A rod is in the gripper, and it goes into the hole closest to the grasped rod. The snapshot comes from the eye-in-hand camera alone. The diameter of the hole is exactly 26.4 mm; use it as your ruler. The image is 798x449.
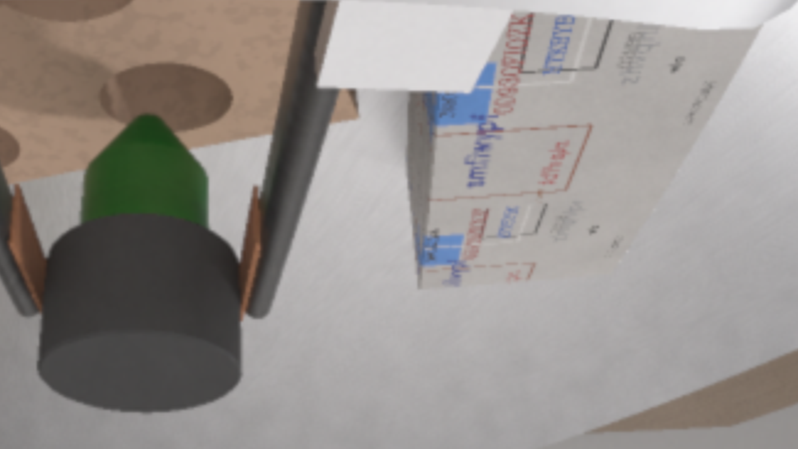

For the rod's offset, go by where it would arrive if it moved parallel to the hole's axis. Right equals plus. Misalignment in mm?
-3 mm
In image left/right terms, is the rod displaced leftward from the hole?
Yes
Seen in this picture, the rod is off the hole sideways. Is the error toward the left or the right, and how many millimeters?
Toward the left, 3 mm
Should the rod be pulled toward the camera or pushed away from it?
pulled
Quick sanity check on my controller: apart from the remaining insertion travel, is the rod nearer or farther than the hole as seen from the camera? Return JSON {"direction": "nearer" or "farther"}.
{"direction": "farther"}
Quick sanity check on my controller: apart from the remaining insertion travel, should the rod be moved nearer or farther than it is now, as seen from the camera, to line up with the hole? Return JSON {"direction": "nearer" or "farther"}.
{"direction": "nearer"}
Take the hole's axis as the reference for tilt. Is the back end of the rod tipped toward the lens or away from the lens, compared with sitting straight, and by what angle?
Toward the lens, 9°
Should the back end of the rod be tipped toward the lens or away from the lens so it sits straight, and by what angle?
Away from the lens, 9°
